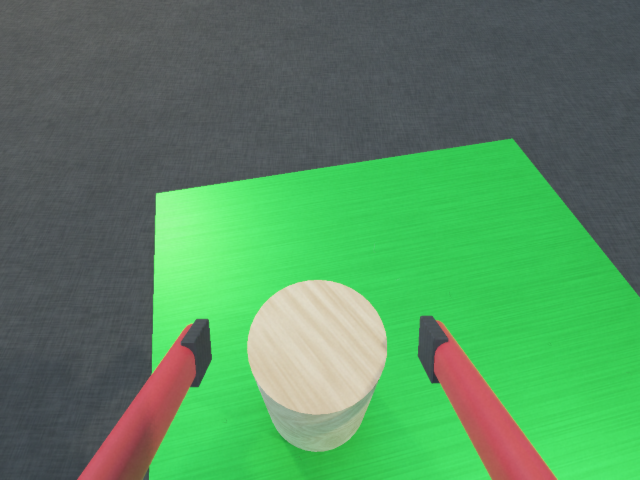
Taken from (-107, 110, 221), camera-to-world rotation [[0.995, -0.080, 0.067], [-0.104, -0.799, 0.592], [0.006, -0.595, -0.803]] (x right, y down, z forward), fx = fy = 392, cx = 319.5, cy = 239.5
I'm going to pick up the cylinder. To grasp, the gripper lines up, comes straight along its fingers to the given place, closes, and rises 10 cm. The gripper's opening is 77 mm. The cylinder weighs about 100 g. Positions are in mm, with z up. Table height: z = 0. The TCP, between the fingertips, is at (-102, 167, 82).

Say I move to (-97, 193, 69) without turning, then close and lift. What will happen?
It's held firmly, and lifts cleanly.

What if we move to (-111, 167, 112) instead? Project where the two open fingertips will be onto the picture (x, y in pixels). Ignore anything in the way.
(160, 304) and (409, 301)

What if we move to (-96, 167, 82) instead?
(227, 337) and (434, 334)

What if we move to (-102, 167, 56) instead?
(224, 363) and (405, 360)

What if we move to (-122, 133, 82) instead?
(139, 447) and (383, 443)
